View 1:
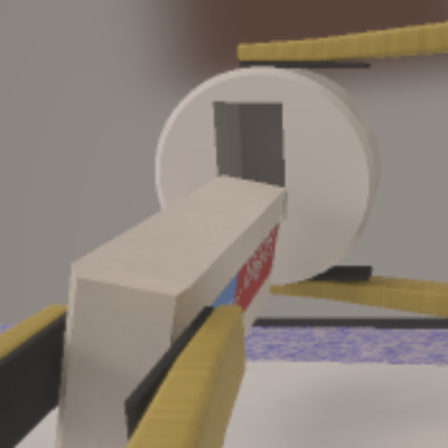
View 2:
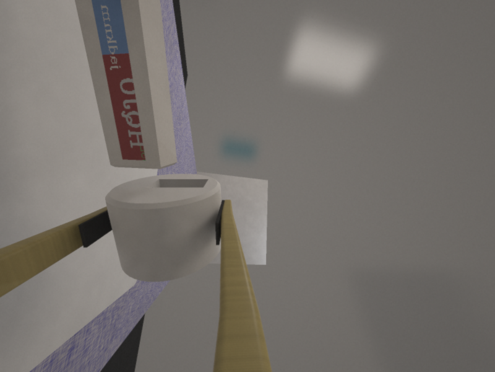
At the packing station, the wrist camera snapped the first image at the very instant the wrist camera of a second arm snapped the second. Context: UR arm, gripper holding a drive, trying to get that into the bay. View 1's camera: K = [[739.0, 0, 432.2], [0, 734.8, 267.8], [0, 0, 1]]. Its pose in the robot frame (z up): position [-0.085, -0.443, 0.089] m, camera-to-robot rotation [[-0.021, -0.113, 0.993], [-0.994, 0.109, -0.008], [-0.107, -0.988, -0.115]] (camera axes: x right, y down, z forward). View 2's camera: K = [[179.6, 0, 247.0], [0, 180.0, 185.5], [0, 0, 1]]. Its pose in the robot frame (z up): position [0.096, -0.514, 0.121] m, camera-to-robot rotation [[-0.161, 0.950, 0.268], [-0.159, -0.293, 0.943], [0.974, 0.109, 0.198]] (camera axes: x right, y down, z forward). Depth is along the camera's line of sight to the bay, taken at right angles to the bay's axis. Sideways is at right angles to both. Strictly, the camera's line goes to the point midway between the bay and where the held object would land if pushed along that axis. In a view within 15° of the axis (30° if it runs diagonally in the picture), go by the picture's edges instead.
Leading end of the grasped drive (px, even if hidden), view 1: (246, 236)
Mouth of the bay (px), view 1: (250, 162)
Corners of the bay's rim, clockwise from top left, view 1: (212, 101), (282, 102), (286, 220), (220, 219)
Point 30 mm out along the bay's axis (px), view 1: (226, 177)
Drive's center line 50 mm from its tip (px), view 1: (199, 287)
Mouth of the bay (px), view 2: (179, 183)
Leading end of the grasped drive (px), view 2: (145, 165)
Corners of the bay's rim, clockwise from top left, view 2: (145, 187), (159, 179), (208, 179), (203, 187)
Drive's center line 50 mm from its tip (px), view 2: (131, 75)
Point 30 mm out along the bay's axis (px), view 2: (174, 135)
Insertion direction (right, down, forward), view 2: [-0.01, 0.96, 0.29]
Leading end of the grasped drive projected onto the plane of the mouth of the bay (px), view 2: (148, 183)
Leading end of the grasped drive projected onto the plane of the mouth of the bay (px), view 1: (254, 228)
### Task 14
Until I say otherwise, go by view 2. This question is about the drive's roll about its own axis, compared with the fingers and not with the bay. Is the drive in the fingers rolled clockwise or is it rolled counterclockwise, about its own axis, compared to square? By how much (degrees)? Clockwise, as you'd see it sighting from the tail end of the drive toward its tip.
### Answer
Clockwise, 11 degrees
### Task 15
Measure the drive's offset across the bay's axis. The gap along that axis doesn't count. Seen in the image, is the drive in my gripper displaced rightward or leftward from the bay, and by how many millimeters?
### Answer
Leftward, 18 mm
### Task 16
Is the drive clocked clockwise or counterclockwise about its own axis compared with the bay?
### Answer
Clockwise
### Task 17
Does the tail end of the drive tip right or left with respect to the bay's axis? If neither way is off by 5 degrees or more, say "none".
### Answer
none
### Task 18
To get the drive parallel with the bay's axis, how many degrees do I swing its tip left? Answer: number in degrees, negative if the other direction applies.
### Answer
0
